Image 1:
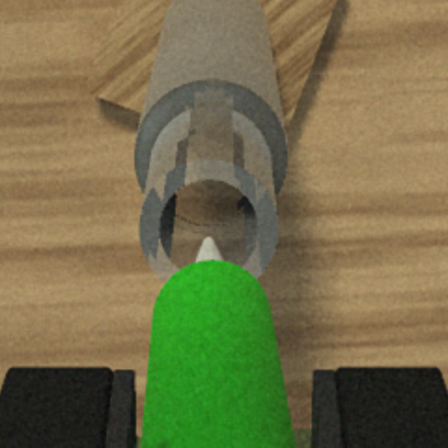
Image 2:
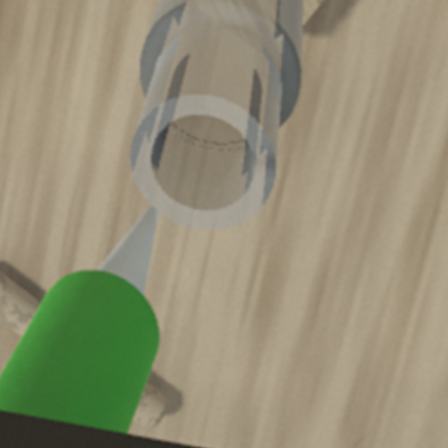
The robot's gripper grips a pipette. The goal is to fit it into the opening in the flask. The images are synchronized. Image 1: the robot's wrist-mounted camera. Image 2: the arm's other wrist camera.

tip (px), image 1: [208, 243]
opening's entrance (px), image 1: [208, 228]
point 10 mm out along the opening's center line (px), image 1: [207, 265]
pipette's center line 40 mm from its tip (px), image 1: [216, 420]
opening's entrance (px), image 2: [202, 162]
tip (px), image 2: [152, 212]
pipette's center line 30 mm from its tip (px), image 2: [72, 385]
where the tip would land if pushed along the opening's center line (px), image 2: [168, 150]
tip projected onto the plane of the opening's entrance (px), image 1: [210, 195]

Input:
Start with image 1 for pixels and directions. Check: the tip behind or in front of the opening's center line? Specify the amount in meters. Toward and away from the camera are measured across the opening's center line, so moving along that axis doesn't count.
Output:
in front, 0.004 m

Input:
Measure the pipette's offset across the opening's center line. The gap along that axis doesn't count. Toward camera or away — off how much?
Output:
4 mm toward the camera.

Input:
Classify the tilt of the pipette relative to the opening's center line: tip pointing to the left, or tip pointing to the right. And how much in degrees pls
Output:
left, 1 degree

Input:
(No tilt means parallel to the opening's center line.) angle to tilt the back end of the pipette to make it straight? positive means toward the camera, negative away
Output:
-5°

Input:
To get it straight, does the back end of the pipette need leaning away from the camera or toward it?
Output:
Away from the camera

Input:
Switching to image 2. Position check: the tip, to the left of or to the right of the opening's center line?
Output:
left

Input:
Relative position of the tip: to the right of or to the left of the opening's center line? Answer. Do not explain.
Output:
left
